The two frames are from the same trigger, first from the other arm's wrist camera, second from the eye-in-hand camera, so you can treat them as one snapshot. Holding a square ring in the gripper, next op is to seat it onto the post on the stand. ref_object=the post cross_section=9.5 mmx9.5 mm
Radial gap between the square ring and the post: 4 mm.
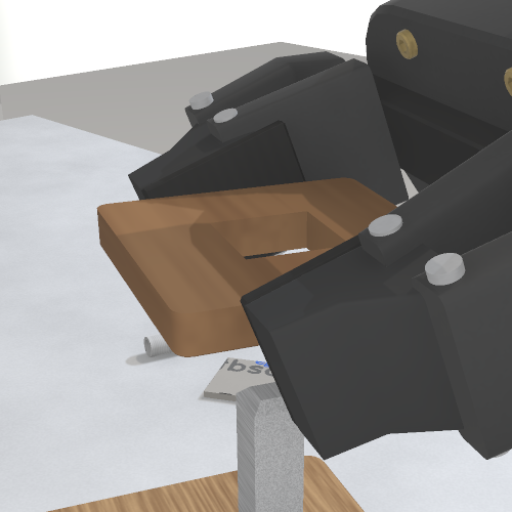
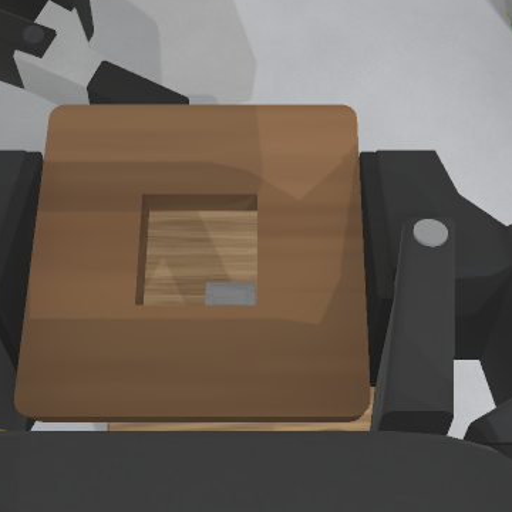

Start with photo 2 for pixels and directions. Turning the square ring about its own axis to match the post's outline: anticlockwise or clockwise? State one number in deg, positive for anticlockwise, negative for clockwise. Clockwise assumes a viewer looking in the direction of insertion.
0
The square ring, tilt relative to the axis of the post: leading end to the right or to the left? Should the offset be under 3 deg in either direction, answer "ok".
ok
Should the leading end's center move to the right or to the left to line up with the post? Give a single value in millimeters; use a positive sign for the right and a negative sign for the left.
3.2
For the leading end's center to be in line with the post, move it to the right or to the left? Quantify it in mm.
right, 3.2 mm
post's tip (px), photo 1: (269, 390)
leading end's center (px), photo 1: (278, 272)
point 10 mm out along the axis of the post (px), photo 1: (269, 340)
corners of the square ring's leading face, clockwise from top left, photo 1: (97, 241), (349, 210), (486, 307), (177, 360)
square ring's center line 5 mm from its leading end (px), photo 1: (278, 243)
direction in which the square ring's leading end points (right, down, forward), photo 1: [-0.01, 0.88, 0.47]
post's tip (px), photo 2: (229, 303)
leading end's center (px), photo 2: (202, 262)
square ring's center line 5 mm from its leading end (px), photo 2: (199, 251)
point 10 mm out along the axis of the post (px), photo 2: (227, 287)
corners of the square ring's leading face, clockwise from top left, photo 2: (61, 125), (352, 125), (365, 422), (27, 422)
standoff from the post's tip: 23.8 mm
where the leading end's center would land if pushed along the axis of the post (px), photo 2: (212, 304)
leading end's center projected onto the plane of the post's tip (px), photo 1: (278, 398)
